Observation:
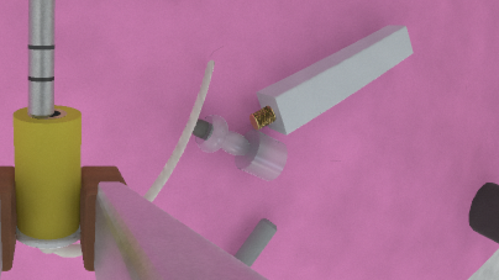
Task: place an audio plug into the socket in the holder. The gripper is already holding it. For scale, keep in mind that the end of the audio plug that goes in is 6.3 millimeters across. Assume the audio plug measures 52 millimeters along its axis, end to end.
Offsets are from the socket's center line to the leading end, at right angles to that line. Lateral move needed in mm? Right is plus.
1.5 mm
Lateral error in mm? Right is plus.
-1.5 mm
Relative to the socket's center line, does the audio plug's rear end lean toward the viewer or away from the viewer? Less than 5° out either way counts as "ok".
ok
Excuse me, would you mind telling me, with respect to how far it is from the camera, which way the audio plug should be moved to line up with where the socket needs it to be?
Farther from the camera
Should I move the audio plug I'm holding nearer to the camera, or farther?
I should move it farther.
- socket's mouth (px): [47, 113]
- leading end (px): [41, 115]
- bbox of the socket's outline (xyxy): [33, 110, 60, 117]
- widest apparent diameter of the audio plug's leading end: 18 px
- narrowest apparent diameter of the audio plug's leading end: 5 px
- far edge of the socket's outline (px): [47, 110]
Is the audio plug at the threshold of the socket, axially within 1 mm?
yes
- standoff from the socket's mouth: 0.2 mm
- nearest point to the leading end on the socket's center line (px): [47, 112]
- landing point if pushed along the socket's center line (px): [41, 116]
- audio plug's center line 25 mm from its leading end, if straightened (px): [39, 12]
